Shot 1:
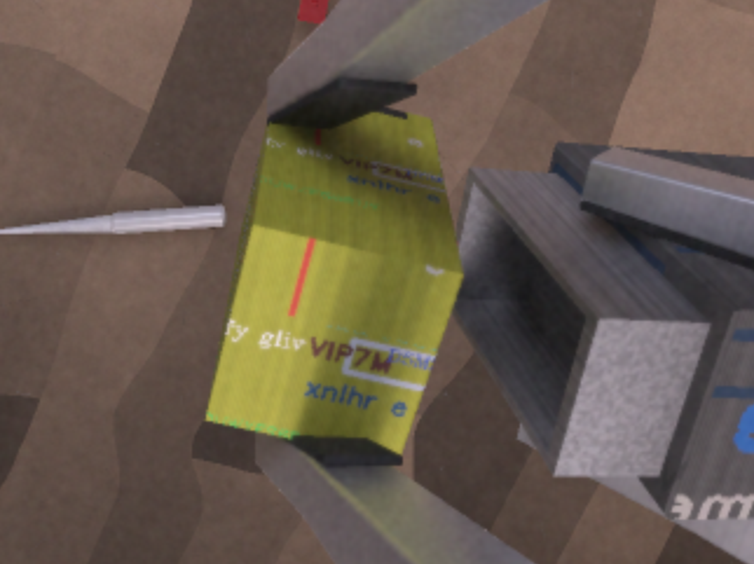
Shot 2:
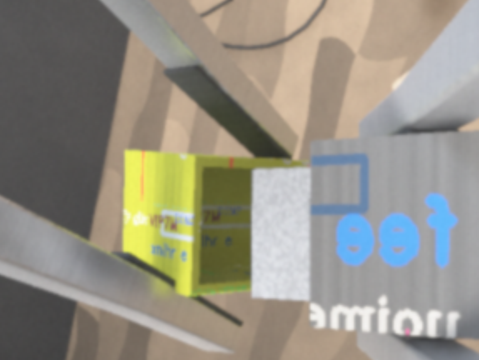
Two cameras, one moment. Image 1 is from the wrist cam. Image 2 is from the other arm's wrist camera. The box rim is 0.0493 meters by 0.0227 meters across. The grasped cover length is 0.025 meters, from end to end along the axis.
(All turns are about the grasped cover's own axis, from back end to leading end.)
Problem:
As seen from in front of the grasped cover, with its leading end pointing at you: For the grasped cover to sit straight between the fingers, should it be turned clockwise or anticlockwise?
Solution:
clockwise

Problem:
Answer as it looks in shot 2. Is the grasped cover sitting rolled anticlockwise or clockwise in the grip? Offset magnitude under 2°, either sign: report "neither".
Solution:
anticlockwise

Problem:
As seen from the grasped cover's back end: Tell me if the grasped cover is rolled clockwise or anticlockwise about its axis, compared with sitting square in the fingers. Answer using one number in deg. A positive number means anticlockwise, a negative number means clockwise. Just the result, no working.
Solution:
-27
